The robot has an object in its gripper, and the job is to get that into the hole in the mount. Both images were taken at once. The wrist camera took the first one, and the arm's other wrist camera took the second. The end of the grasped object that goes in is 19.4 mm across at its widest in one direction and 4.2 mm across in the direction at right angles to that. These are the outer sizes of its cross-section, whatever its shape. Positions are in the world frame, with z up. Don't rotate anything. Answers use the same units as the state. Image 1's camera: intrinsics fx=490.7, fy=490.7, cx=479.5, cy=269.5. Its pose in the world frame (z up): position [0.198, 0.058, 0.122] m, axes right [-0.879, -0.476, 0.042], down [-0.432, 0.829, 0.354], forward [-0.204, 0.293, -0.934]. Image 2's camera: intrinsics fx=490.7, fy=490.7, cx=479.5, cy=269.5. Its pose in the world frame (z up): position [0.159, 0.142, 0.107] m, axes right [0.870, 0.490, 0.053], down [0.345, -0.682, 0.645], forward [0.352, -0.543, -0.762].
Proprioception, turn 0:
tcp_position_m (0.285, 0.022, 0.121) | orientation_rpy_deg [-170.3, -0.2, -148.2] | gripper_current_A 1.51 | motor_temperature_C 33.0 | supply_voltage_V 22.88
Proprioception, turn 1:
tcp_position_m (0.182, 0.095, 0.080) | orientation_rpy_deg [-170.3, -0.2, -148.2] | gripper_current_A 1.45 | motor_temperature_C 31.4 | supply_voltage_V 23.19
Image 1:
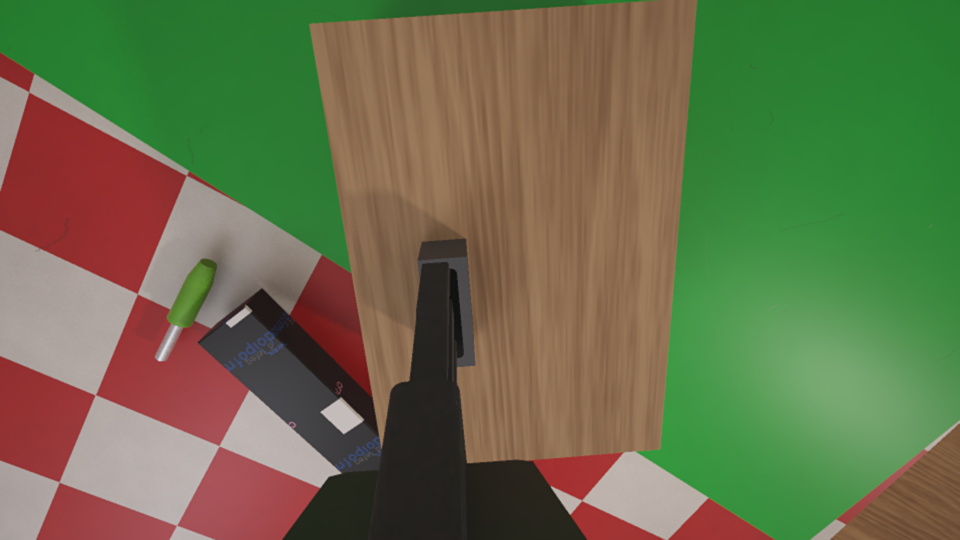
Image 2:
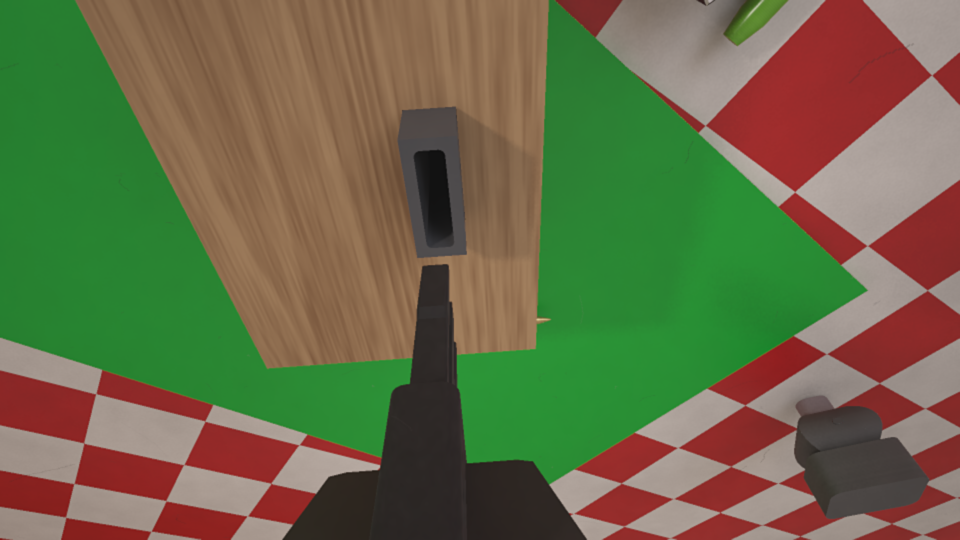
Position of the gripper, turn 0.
(0.285, 0.022, 0.121)
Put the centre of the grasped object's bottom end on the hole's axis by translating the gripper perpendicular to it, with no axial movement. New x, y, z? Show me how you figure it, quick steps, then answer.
Now at (0.182, 0.095, 0.080)
Move by (-0.005, 0.008, 0.000)
x: 0.182 - 0.005 = 0.177
y: 0.095 + 0.008 = 0.103
z: 0.080 + 0.000 = 0.080
Final answer: (0.177, 0.103, 0.080)
